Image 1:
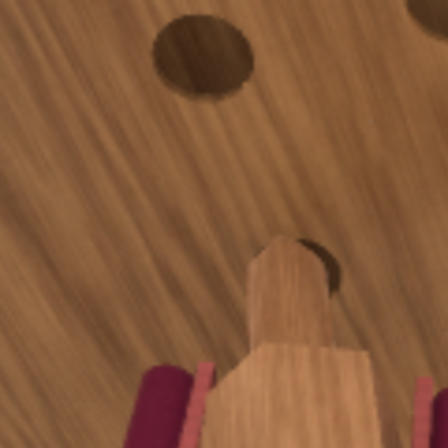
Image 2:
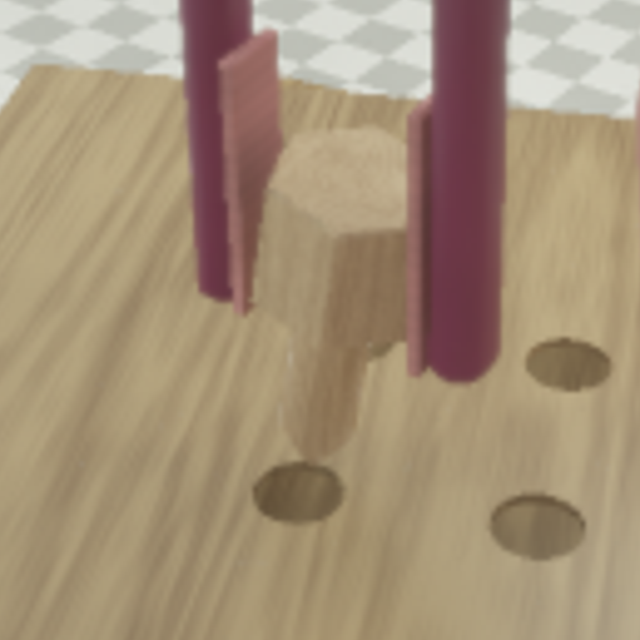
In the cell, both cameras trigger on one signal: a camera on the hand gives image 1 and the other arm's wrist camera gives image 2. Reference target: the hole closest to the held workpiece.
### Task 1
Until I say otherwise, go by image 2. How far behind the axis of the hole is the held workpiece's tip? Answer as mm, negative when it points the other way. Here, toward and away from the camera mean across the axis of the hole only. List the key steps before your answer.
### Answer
Image 2: leading end at [312, 453], hole at [299, 492]
Image 1: leading end at [283, 246], hole at [296, 274]
Let g be the gap along the axis, d the offset away from image 2's camera, and s the offset to the right in image 2
s ≈ 1.9 mm
In image 2 it looks 4.9 mm out along the axis: 0.75 g + 0.66 d = 4.9
In image 1 it looks -3.3 mm out along the axis: 0.64 g - 0.58 d - 0.51 s = -3.3
Solving: g = 1.5 mm, d = 5.7 mm
So: 5.7
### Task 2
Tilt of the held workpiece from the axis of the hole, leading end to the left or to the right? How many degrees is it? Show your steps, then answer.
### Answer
Leading end at [312, 453]
30 mm back along its center line: [341, 283]
If it were straight, that would be at [306, 265]
The difference has a component of 33.7 px to the right
At about 8.15 px/mm, that's 33.7 / 8.15 = 4.1 mm
Its rear end leans asin(4.1 / 30) = 8° that way, so its leading end points to the left
So: left, 8°
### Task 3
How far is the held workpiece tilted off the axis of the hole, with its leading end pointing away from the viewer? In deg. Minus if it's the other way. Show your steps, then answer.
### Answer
If it were straight, the held workpiece would be seen about 50° from end-on
It's seen about 44° from end-on
Its rear end leans 50 - 44 = 6° toward the viewer, so its leading end points away from the viewer
So: 6
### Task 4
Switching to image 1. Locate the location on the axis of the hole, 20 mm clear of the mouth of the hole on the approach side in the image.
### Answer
[277, 379]
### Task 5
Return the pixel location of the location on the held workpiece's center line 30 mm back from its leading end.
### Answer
[299, 418]
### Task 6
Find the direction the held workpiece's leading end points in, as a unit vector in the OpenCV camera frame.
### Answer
[-0.09, -0.75, 0.65]
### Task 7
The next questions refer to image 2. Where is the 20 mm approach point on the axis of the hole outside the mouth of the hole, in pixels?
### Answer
[294, 368]
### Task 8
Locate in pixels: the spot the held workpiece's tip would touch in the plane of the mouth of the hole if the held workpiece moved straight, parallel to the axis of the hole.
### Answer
[312, 462]
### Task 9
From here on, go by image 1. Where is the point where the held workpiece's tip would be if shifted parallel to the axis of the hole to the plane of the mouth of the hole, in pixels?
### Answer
[284, 238]
